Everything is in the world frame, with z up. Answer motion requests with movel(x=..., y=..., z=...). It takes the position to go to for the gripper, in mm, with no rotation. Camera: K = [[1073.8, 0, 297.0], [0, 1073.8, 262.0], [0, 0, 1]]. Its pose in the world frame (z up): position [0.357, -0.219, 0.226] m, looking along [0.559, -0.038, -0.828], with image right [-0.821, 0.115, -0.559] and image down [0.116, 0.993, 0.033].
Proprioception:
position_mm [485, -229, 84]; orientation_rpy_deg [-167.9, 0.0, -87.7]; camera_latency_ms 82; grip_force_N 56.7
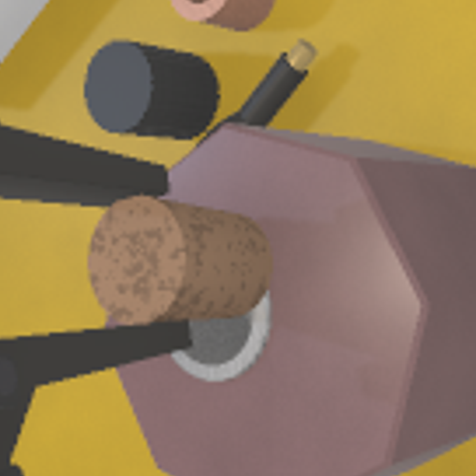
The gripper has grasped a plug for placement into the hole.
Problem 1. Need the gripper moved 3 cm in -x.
movel(x=455, y=-229, z=84)
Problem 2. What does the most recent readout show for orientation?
[-167.9, 0.0, -87.7]
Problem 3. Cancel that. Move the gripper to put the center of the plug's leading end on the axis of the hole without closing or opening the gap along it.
movel(x=494, y=-221, z=84)
